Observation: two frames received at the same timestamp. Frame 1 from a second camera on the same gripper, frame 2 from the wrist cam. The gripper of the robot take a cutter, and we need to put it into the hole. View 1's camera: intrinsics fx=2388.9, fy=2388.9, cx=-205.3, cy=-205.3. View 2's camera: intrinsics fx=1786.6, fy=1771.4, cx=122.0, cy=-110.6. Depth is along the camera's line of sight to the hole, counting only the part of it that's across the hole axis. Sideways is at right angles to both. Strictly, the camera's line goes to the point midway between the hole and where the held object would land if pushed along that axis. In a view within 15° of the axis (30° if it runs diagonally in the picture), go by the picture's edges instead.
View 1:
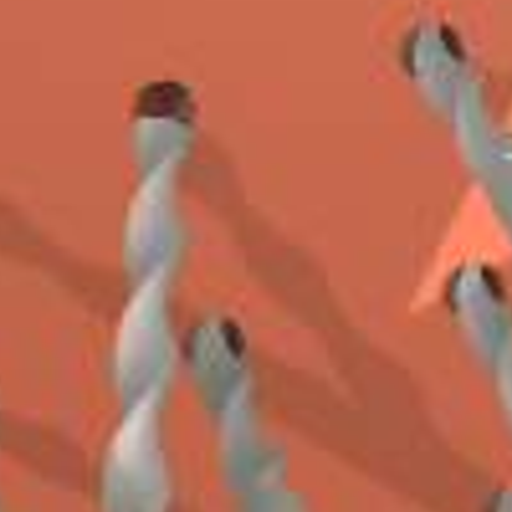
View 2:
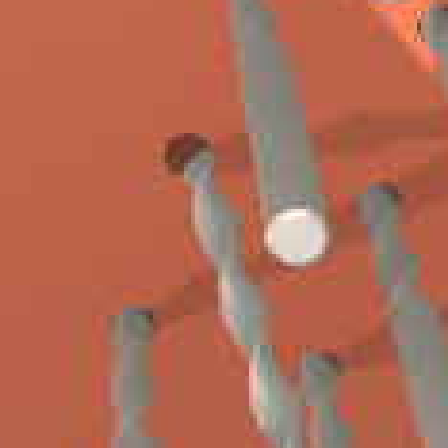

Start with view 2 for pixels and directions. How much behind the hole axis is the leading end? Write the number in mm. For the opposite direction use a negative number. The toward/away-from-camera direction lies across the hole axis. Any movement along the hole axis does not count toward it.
1
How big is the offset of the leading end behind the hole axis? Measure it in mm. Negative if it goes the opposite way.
1
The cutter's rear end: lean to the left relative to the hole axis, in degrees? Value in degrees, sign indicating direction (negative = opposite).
-9
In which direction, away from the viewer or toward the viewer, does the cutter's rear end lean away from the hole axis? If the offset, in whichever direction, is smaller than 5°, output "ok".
Away
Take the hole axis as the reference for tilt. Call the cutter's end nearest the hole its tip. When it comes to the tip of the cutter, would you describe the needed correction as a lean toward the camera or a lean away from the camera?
Away
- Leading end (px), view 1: [163, 128]
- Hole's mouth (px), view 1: [164, 110]
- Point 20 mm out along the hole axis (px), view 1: [219, 266]
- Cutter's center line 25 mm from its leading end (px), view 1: [139, 453]
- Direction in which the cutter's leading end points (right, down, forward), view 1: [0.18, -0.57, 0.81]
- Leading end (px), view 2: [198, 163]
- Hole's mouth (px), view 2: [187, 155]
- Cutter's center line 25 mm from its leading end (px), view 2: [277, 405]
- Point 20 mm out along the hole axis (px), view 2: [197, 276]
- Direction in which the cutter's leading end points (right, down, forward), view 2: [-0.19, -0.56, 0.81]
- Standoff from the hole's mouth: 0 mm
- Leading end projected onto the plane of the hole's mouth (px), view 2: [197, 161]
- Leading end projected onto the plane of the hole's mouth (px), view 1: [162, 124]
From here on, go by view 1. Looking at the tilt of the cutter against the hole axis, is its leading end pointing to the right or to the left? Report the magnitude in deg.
Right, 16°
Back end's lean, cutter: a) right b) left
b
